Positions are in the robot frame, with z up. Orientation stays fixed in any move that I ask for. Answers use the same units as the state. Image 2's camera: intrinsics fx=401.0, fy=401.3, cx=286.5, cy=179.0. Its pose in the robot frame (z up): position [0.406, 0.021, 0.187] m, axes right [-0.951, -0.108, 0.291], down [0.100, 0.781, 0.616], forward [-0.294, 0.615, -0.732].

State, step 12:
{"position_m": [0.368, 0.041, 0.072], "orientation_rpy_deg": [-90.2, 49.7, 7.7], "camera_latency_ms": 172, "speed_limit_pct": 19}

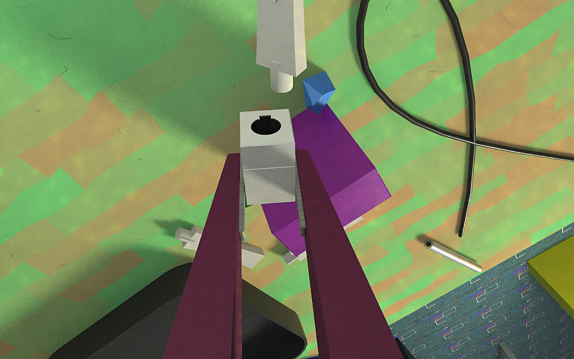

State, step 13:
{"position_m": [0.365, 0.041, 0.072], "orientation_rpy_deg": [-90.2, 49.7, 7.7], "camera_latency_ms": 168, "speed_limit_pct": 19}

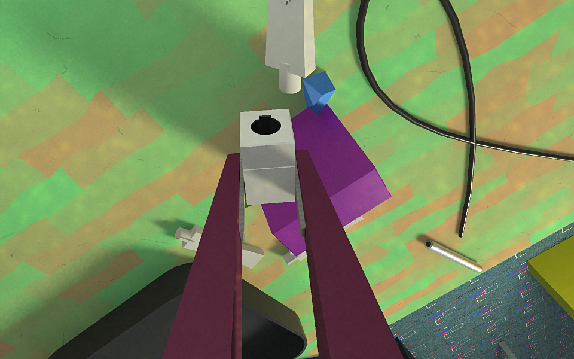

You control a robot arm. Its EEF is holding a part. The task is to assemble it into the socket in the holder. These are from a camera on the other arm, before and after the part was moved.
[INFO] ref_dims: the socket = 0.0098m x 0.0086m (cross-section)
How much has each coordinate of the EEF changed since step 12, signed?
[-0.003, 0.000, 0.000]
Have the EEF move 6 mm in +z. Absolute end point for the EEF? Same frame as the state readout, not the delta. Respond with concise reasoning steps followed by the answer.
Now at [0.365, 0.041, 0.072]
Move by [0.000, 0.000, 0.006]
x: 0.365 + 0.000 = 0.365
y: 0.041 + 0.000 = 0.041
z: 0.072 + 0.006 = 0.078
So: [0.365, 0.041, 0.078]
